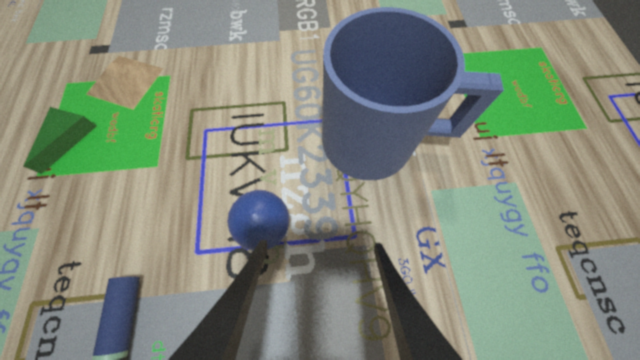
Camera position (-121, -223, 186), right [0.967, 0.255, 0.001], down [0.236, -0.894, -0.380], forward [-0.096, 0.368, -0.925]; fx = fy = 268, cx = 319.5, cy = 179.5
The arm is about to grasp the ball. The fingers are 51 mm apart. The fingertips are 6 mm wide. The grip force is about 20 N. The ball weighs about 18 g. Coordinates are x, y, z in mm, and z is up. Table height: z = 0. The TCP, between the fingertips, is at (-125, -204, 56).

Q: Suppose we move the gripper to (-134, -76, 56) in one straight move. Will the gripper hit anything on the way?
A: Yes

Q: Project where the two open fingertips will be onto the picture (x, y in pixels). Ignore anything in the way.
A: (318, 49) and (395, 50)

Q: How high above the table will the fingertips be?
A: 56 mm
